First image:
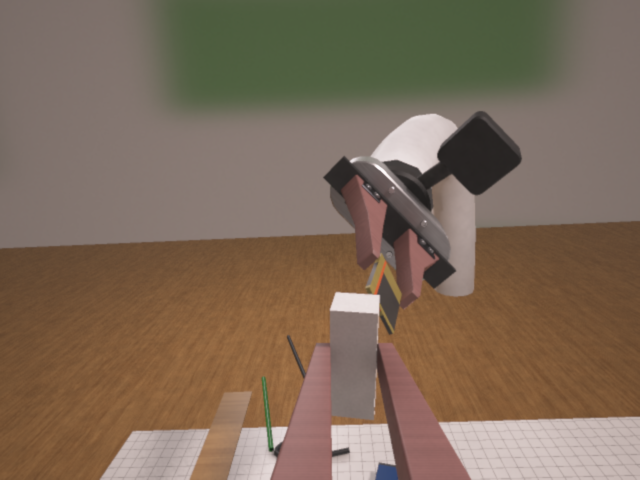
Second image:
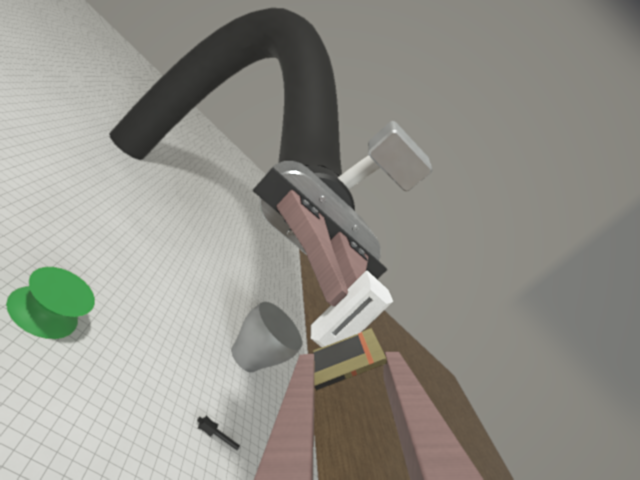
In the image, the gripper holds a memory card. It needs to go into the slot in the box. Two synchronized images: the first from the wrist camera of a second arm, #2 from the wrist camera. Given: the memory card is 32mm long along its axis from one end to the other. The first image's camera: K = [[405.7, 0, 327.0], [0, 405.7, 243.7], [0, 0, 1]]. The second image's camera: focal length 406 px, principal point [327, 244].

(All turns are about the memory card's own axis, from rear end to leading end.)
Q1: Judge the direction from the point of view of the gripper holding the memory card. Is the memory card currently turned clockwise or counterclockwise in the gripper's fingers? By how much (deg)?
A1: counterclockwise, 20°

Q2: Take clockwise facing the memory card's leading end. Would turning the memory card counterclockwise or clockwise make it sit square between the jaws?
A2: counterclockwise

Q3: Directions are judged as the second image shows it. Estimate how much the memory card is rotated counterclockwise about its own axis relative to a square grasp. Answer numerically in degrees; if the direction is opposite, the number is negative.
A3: 20

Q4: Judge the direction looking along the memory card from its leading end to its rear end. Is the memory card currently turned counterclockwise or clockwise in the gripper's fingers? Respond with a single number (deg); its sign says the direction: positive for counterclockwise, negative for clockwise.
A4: -20
